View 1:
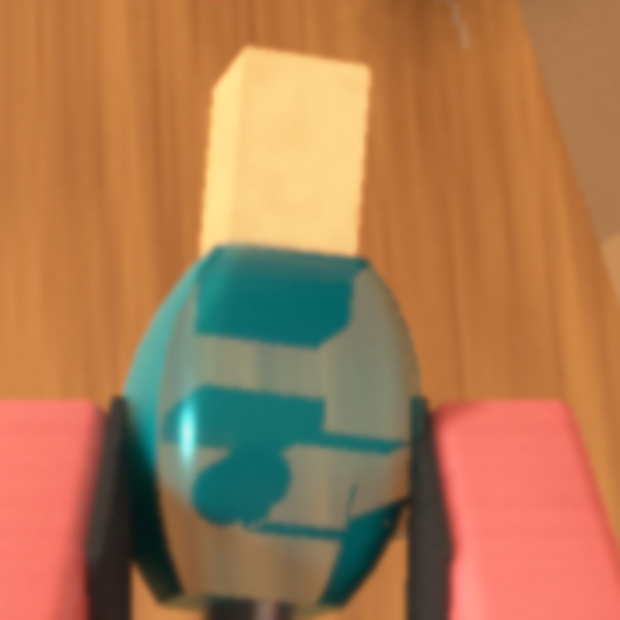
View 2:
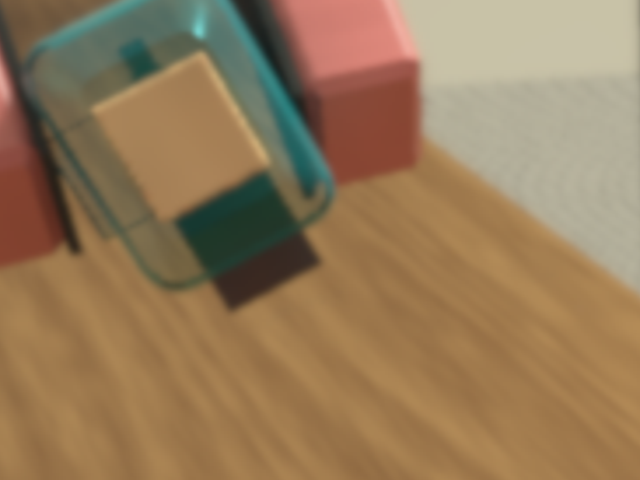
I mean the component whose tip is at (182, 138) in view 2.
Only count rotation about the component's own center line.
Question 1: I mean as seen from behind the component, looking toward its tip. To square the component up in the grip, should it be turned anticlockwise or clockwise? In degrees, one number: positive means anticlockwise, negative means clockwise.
14
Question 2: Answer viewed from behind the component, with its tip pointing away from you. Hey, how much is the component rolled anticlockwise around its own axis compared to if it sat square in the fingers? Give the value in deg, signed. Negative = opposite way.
-14
